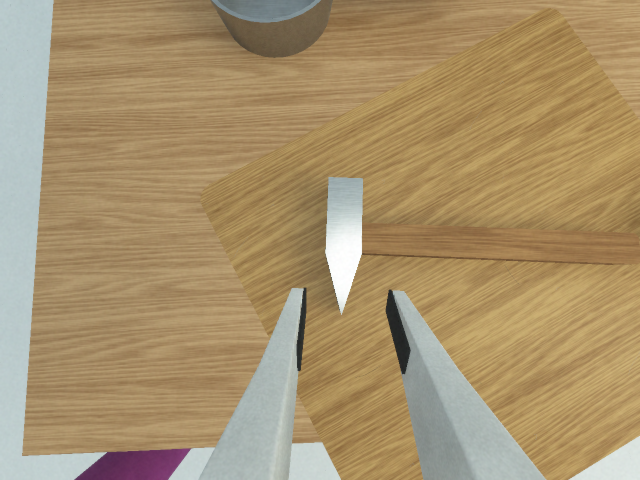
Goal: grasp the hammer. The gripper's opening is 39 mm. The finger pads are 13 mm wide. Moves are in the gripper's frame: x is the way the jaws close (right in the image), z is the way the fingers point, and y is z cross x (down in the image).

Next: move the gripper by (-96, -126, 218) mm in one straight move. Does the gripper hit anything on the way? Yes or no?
Yes

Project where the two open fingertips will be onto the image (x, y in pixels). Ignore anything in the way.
(221, 45) and (261, 46)

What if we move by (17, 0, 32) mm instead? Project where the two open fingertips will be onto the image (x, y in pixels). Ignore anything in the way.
(339, 262) and (406, 264)

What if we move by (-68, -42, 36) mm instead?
(182, 188) and (255, 189)

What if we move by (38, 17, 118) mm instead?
(358, 226) and (402, 227)

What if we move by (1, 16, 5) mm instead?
(308, 315) and (382, 317)

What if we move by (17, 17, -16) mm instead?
(340, 349) and (424, 351)

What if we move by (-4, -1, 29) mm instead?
(302, 262) and (369, 263)

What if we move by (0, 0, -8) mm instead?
(304, 309) and (389, 311)

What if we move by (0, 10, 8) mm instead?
(307, 302) and (381, 304)
